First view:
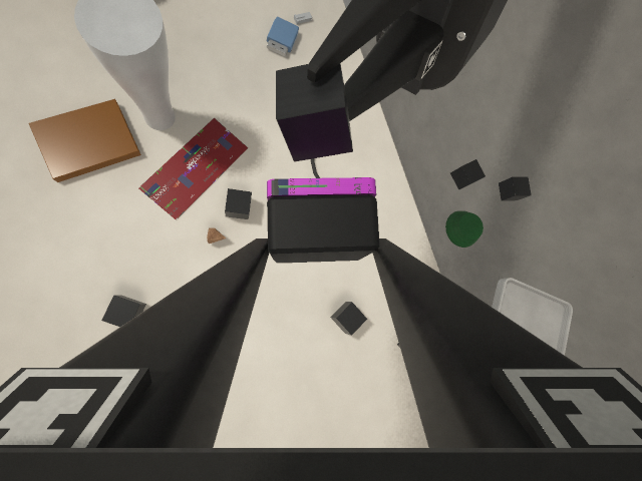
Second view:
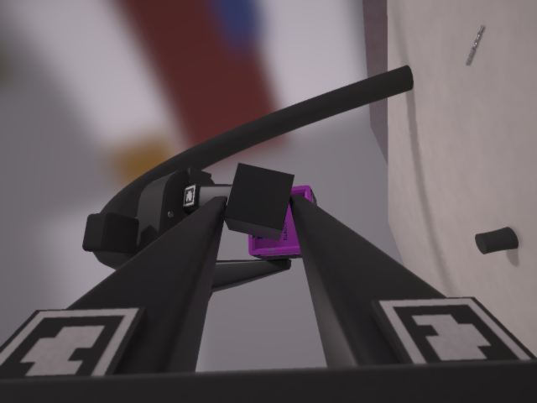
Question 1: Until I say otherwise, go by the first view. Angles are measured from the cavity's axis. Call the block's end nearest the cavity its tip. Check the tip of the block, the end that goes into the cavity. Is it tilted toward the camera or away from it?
Toward the camera
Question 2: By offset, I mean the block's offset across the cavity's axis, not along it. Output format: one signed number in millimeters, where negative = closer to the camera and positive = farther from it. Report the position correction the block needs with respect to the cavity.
5
